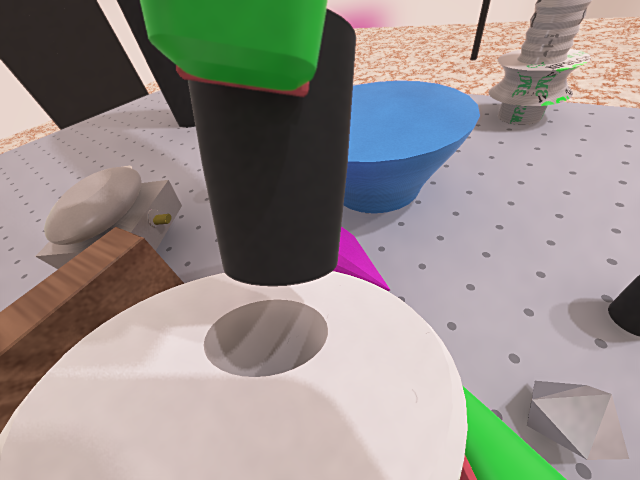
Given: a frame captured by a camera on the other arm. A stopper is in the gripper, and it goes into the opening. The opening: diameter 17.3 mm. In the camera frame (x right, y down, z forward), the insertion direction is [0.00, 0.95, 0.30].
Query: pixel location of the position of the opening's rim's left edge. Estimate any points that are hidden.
[205, 337]
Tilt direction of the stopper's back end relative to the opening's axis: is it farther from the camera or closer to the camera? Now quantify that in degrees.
0°
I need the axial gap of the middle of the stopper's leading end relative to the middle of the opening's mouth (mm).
10.8 mm
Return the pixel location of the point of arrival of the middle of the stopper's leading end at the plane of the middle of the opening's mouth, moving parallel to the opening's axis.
[285, 330]
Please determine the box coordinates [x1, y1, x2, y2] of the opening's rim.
[203, 299, 327, 376]
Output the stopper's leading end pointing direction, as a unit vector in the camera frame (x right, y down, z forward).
[0.00, 0.95, 0.30]
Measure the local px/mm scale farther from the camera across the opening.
4.2
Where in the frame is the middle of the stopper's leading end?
[281, 260]
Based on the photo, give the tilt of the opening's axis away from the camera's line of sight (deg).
55°
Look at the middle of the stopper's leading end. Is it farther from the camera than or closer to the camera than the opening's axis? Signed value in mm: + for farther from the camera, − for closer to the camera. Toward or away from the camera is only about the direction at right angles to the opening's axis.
-0.6
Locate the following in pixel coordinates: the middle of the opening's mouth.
[268, 330]
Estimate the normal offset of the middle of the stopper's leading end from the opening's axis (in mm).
2.5 mm
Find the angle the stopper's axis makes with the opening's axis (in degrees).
0°
